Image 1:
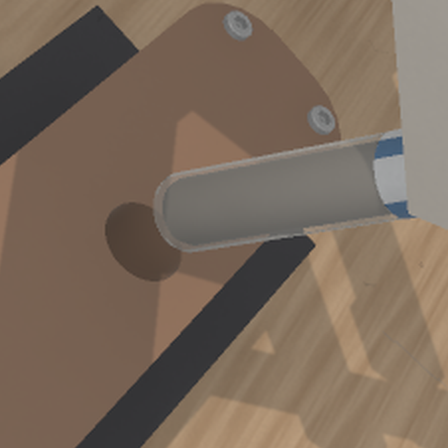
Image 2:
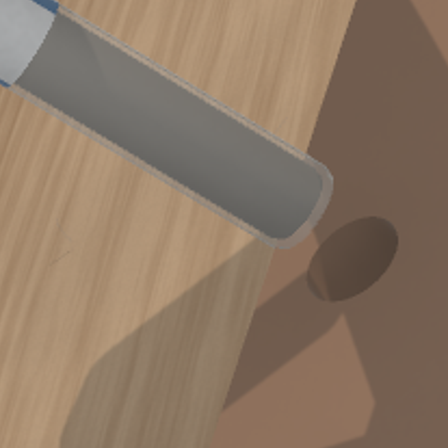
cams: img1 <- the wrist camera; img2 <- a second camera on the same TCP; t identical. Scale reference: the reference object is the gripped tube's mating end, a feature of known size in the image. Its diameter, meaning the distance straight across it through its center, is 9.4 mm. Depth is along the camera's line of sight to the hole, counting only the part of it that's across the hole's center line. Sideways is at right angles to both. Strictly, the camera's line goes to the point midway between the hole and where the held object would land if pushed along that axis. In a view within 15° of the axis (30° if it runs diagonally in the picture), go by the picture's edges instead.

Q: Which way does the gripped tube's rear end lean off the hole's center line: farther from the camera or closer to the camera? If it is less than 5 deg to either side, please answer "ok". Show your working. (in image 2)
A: If it were straight, the gripped tube would be seen about 54° from end-on
It's seen about 70° from end-on
Its rear end leans 70 - 54 = 16° farther from the camera, so its tip points closer to the camera
Answer: farther
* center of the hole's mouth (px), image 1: (144, 241)
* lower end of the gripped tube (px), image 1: (179, 213)
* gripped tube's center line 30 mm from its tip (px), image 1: (387, 177)
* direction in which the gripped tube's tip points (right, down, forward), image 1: [-0.86, 0.06, 0.51]
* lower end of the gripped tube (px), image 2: (306, 211)
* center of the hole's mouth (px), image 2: (351, 258)
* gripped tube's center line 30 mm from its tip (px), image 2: (46, 54)
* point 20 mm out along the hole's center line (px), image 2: (234, 135)
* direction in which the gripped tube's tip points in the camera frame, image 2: [0.86, 0.49, 0.15]
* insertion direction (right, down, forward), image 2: [0.67, 0.58, 0.45]
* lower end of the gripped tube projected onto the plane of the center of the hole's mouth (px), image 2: (351, 258)
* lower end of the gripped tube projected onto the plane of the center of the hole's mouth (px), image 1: (144, 241)
